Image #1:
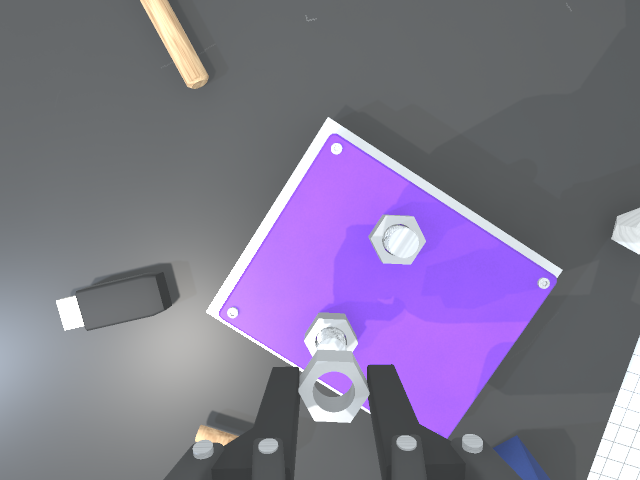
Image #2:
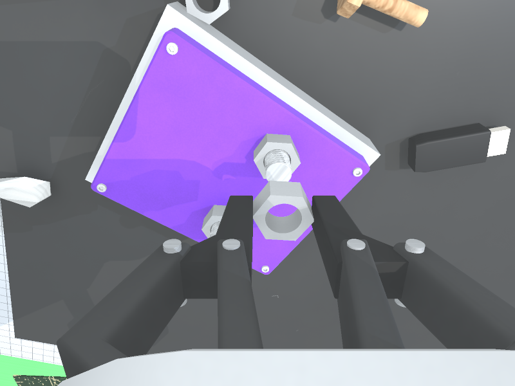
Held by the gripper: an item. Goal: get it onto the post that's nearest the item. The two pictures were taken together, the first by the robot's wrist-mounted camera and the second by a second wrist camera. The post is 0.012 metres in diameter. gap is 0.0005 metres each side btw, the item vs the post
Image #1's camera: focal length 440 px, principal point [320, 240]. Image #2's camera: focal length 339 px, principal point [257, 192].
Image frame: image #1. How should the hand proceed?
It's lined up and straight, so push it straight on.

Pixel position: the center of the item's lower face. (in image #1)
[333, 378]

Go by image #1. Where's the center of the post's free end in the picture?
[331, 352]

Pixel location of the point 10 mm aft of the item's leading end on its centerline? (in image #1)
[333, 391]

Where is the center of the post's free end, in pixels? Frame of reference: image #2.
[278, 174]

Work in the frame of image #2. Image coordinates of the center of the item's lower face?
[281, 202]

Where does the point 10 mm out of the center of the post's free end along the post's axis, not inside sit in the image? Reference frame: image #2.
[279, 186]

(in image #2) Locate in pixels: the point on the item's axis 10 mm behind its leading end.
[283, 218]

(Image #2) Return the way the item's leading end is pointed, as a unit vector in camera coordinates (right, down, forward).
[0.00, -0.53, 0.85]

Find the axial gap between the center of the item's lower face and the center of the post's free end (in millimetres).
23 mm

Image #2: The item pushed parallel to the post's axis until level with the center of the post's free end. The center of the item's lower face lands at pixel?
[278, 173]

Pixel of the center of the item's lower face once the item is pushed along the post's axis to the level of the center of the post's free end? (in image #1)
[331, 353]
